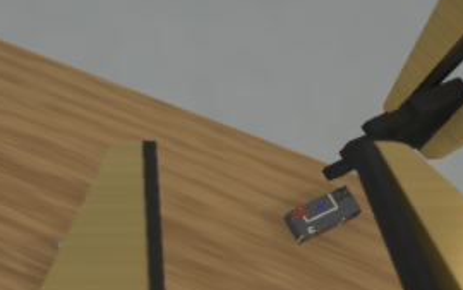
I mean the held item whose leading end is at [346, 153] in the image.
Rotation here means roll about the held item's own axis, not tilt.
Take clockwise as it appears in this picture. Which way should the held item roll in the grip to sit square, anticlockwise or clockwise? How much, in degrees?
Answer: Anticlockwise, 8.6°

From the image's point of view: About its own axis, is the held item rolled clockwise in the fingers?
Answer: Yes

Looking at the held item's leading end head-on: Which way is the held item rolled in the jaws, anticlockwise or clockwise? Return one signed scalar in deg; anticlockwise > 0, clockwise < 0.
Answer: -8.6
